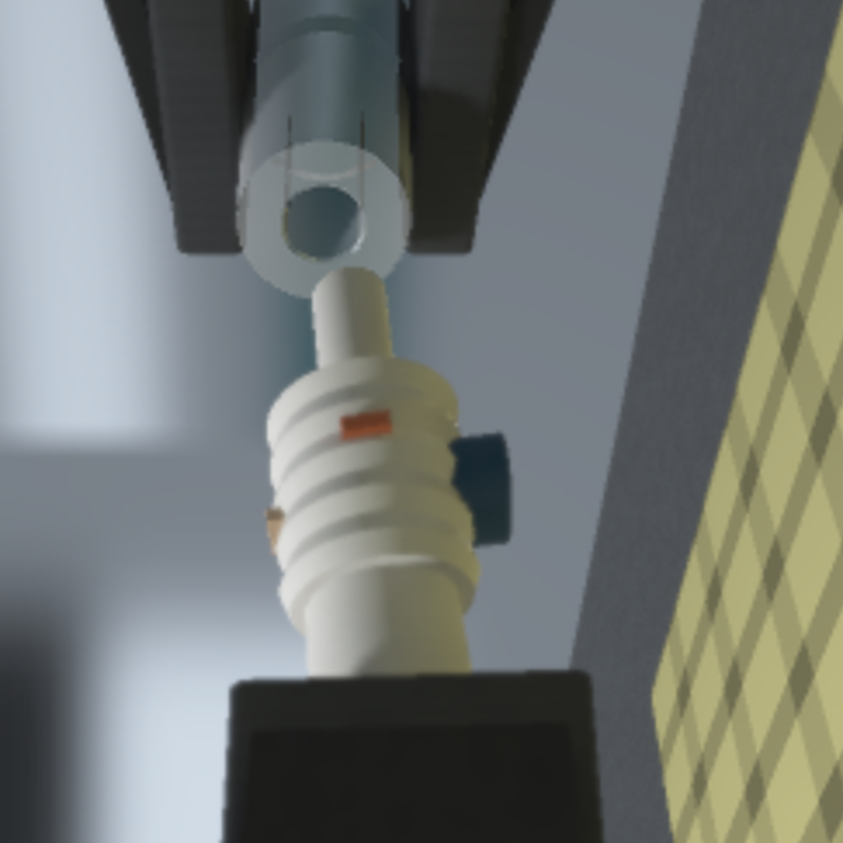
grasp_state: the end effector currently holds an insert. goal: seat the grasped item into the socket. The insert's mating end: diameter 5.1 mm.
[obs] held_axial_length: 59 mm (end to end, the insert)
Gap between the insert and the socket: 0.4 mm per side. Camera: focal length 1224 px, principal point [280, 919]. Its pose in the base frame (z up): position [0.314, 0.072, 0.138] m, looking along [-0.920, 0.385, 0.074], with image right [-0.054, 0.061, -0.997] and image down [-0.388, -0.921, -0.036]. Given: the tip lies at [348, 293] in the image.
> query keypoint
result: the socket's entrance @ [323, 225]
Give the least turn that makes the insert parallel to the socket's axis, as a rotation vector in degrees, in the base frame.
[-6, 0, 8]
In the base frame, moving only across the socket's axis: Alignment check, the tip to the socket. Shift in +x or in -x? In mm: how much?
-x, 1 mm
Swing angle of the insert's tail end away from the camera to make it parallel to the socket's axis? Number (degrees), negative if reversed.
-7
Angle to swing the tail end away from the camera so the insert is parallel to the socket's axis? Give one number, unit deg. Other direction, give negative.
-7
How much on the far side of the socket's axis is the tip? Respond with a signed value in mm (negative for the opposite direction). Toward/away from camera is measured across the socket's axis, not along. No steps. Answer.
-1
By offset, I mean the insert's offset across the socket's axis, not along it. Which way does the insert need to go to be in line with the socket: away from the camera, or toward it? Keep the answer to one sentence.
It needs to go away from the camera.
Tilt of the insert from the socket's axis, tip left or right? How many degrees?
left, 6°
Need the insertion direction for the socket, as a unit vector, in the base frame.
[0.00, 1.00, 0.03]
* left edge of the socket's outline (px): [283, 225]
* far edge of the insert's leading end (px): [346, 320]
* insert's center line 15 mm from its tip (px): [368, 480]
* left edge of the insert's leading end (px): [311, 296]
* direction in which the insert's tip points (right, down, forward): [-0.07, -0.96, 0.27]
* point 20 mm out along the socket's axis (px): [317, 434]
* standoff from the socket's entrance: 9 mm
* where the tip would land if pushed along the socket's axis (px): [349, 207]
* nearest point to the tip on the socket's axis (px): [321, 311]
